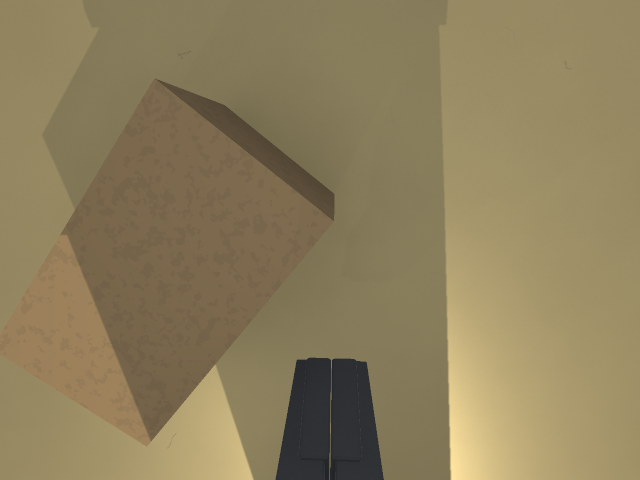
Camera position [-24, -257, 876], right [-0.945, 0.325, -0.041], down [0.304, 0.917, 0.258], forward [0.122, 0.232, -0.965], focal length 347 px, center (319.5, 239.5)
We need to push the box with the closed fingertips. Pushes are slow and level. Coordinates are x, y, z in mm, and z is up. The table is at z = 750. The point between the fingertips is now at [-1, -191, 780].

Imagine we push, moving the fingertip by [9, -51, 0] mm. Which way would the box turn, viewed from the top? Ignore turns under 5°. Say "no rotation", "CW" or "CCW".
CCW

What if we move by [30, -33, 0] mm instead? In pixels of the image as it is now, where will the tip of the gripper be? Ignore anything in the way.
[203, 310]

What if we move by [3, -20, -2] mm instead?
[303, 320]
